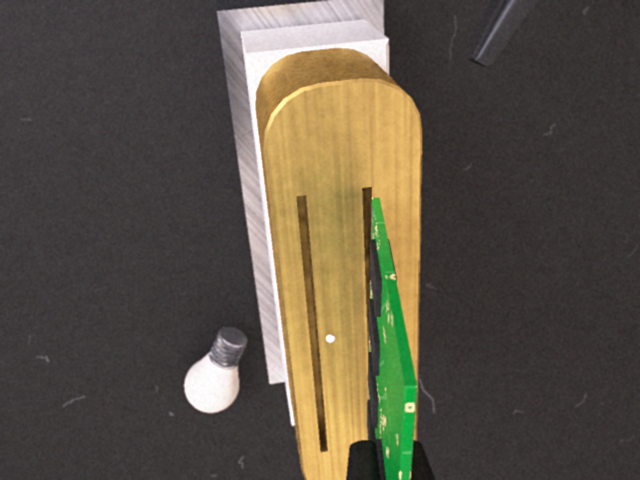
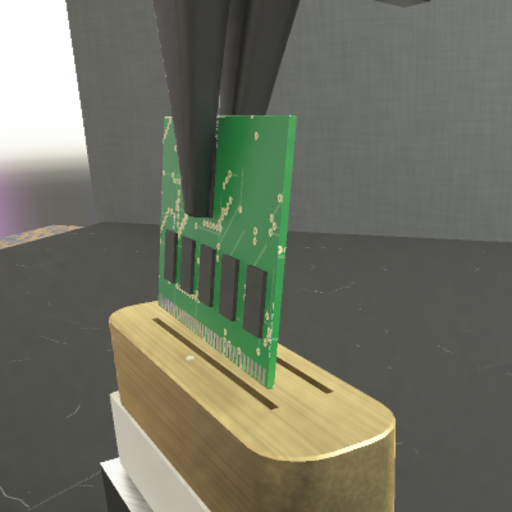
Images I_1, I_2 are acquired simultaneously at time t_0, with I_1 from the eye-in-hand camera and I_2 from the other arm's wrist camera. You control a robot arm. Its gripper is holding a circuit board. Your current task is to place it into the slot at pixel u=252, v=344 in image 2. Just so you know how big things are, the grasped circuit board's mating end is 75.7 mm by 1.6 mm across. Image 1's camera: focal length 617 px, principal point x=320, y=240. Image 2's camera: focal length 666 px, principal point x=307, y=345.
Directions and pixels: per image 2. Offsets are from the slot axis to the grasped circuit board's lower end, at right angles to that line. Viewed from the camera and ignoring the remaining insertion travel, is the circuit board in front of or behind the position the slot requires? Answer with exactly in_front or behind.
in_front

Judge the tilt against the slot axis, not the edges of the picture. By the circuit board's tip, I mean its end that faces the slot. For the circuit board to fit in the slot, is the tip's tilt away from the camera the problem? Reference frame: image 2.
No

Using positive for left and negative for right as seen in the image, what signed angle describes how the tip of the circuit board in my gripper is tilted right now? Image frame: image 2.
7.7°

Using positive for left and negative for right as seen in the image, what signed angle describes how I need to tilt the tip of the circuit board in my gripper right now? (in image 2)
-7.7°

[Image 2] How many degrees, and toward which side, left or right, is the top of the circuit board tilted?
7.7 degrees, right

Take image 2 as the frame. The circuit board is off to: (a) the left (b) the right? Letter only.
a
